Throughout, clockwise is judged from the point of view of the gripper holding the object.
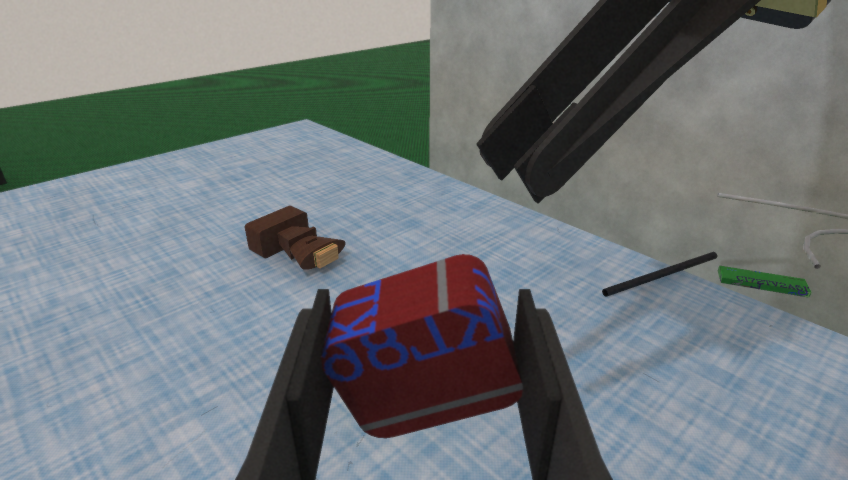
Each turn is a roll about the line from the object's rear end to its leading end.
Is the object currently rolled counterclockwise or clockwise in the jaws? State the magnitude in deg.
Counterclockwise, 21 degrees

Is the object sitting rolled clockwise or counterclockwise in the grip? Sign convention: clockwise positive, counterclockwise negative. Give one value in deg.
-21
